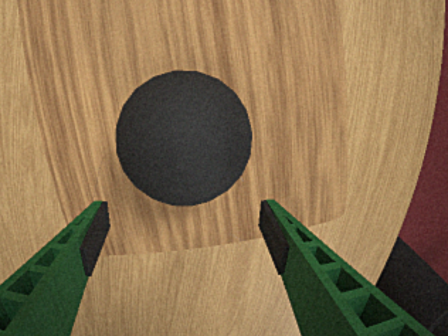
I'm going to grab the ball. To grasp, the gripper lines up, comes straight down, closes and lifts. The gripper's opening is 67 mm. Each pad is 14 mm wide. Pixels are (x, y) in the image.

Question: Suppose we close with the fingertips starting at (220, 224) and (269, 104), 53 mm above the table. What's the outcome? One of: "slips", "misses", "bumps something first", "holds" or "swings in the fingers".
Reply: slips
